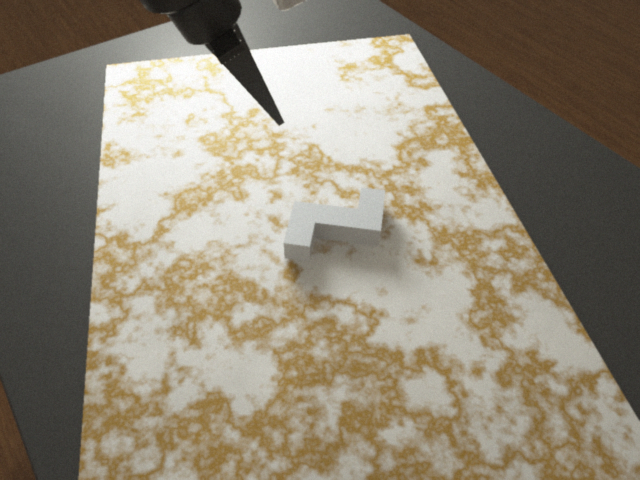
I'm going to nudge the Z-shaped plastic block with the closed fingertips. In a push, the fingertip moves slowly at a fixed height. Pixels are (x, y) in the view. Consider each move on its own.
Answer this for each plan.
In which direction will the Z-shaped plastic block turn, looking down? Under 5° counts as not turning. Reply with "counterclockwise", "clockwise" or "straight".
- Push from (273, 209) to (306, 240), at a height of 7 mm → counterclockwise
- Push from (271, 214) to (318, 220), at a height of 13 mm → straight
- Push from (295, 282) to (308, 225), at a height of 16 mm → clockwise
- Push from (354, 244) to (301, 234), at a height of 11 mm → clockwise
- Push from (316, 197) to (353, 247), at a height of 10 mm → counterclockwise
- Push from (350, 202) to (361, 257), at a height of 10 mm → clockwise
